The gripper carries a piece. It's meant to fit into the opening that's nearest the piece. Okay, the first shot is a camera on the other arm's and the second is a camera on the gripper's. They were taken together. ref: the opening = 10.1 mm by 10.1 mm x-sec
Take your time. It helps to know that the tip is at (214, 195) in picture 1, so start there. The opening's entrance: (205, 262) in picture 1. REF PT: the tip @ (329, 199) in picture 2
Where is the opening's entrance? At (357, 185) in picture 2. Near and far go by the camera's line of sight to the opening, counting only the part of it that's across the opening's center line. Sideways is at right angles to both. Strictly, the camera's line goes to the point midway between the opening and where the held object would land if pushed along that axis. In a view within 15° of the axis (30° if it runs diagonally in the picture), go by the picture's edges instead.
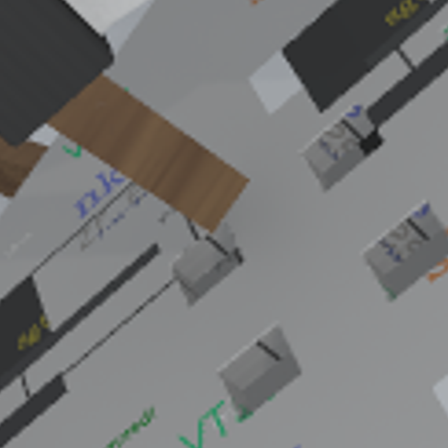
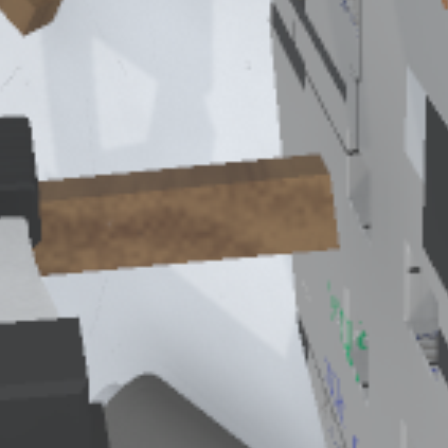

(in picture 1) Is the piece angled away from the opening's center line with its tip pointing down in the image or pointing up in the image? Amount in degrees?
up, 6°
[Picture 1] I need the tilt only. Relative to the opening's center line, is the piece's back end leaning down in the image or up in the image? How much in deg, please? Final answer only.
down, 6°
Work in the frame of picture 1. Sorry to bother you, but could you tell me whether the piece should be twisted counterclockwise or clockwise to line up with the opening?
Clockwise
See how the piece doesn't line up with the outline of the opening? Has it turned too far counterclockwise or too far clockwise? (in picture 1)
counterclockwise
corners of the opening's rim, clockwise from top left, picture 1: (169, 264), (222, 218), (243, 259), (188, 306)
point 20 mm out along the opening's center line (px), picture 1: (113, 183)
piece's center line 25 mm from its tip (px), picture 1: (87, 107)
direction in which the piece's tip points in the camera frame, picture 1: [0.66, 0.32, 0.68]
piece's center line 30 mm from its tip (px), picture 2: (83, 223)
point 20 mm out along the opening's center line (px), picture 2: (200, 197)
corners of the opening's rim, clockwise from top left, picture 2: (346, 129), (369, 172), (368, 243), (346, 197)
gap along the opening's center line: 5.4 mm
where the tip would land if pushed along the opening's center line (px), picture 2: (374, 196)
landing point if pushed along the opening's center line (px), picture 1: (237, 216)
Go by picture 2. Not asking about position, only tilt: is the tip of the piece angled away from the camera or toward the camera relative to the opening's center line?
toward
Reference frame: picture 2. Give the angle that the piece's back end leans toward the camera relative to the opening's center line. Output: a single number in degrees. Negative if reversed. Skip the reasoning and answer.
-6
